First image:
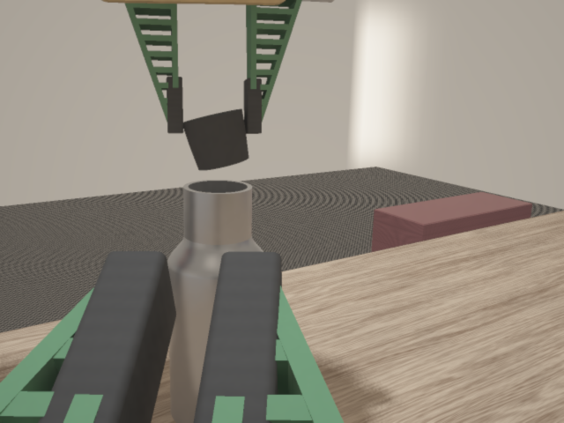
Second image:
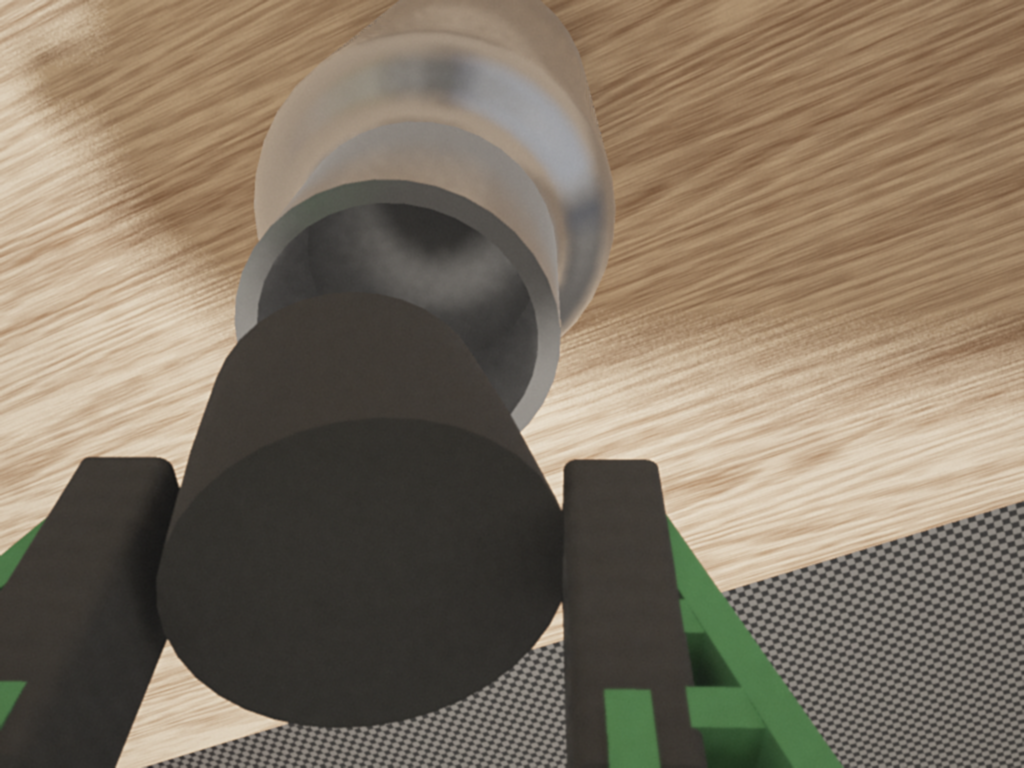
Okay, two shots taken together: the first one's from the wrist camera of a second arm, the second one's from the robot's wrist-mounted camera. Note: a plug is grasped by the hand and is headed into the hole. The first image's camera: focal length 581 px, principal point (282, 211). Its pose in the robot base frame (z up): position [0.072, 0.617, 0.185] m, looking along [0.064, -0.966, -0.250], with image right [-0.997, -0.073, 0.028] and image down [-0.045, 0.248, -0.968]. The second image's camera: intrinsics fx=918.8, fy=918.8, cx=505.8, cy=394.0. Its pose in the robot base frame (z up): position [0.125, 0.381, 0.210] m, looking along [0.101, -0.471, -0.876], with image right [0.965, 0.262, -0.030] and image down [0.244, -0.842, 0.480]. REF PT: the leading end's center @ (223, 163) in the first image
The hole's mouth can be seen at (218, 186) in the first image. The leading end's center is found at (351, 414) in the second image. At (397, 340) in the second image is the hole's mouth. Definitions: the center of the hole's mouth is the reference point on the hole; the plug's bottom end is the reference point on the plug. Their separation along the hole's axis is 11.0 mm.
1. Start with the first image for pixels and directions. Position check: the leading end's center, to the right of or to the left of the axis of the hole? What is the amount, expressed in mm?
right, 3 mm
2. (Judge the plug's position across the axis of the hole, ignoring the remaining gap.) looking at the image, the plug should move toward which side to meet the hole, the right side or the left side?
the left side
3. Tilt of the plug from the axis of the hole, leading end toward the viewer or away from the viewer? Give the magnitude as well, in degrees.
toward, 2 deg
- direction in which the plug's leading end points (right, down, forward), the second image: [-0.21, -0.52, 0.83]
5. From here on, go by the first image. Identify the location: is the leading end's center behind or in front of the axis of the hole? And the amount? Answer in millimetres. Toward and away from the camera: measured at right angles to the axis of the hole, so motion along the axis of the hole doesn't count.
behind, 3 mm
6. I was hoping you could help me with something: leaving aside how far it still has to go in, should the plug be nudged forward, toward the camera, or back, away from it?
forward
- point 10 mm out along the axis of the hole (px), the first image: (218, 166)
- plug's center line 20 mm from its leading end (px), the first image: (213, 124)
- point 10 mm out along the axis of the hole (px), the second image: (383, 385)
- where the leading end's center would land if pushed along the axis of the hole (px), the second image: (370, 363)
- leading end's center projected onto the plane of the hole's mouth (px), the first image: (223, 185)
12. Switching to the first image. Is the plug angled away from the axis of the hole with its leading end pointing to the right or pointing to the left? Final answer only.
right
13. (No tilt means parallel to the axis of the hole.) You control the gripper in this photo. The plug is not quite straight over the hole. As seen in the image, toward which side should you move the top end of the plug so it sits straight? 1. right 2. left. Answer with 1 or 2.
1
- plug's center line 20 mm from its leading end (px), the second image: (369, 553)
